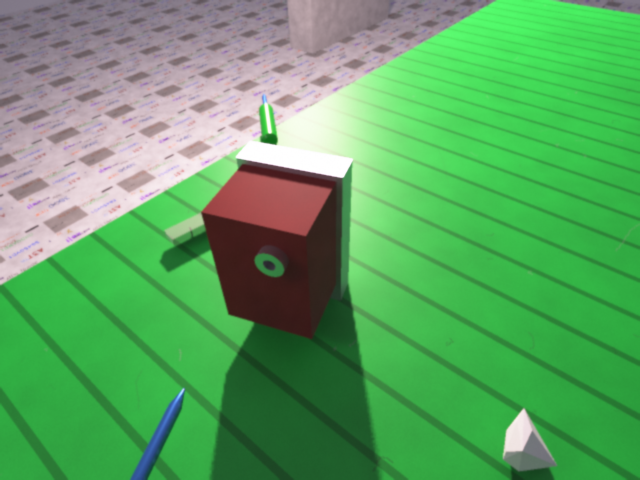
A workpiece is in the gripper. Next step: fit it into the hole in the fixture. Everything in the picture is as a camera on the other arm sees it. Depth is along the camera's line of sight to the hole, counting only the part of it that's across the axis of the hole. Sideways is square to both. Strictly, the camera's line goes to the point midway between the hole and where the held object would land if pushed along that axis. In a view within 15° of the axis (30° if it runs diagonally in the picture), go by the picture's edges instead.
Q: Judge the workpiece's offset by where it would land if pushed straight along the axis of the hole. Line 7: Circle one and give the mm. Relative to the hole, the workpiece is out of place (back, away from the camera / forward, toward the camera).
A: Back, away from the camera, 6 mm
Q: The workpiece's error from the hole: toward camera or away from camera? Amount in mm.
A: Away from camera, 6 mm.
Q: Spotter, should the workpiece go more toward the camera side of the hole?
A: Yes
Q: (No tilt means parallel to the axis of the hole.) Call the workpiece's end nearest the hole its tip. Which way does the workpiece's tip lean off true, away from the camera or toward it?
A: Away
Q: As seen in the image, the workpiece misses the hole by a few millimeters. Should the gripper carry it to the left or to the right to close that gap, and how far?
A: To the right, 3 mm
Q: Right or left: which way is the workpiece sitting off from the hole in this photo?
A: left
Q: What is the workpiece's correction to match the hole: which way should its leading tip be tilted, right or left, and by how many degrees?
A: Right, 5 degrees
